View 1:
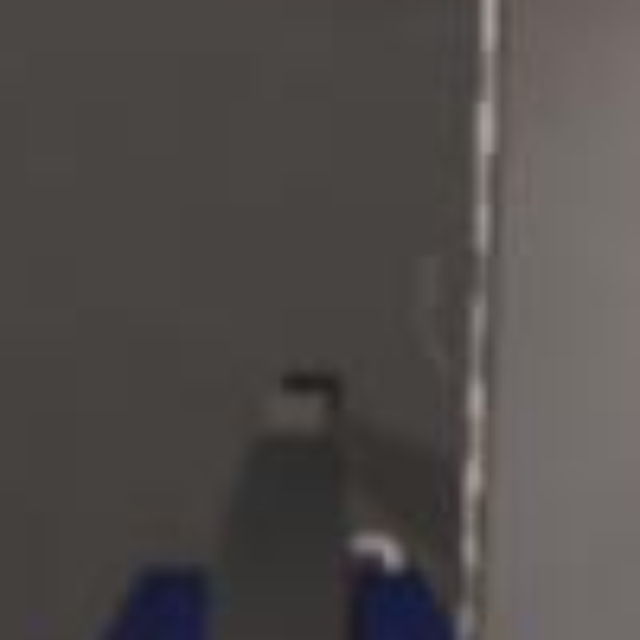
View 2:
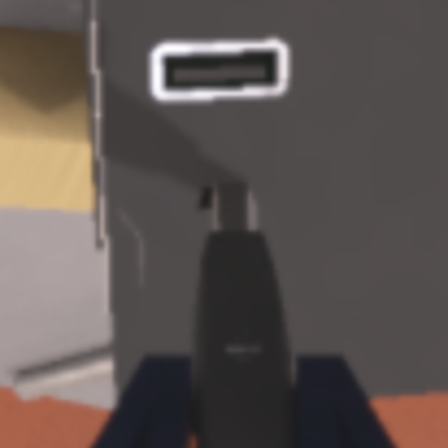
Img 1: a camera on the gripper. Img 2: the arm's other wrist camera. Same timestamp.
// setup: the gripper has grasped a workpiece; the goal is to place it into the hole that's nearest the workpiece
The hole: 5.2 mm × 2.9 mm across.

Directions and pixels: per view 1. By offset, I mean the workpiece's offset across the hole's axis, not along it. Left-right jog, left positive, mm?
-1.1 mm
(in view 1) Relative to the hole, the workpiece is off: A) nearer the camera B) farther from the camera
B
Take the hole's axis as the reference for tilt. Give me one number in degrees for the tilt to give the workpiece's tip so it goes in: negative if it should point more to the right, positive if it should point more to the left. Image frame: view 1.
-3°
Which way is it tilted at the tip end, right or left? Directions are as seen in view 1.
left
